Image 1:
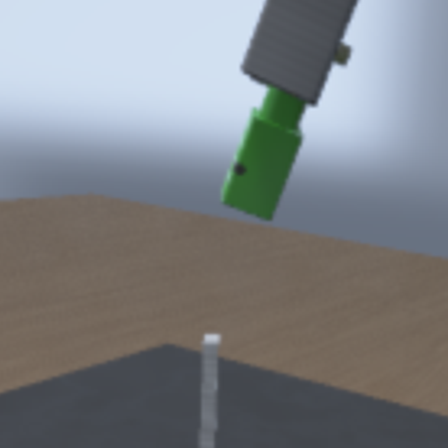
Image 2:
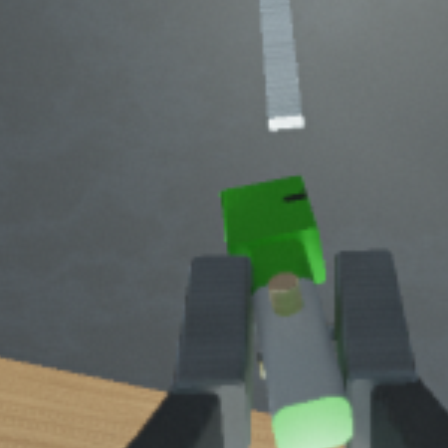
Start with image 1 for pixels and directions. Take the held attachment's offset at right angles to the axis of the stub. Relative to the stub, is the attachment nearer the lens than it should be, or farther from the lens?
Farther
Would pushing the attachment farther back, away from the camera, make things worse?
Yes
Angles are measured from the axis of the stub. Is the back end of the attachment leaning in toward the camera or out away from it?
toward
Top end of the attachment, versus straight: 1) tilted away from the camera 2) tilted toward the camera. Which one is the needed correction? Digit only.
1
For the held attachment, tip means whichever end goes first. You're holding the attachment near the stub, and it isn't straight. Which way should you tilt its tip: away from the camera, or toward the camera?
toward
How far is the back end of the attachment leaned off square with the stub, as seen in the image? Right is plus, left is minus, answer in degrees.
17°
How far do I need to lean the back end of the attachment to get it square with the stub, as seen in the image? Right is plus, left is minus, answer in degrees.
-17°
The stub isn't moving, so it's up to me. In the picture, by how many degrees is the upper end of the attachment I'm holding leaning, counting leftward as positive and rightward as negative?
-17°
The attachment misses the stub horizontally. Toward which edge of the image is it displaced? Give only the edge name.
right
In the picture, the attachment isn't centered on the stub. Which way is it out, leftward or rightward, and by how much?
Rightward, 5 mm
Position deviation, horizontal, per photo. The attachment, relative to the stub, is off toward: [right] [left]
Right
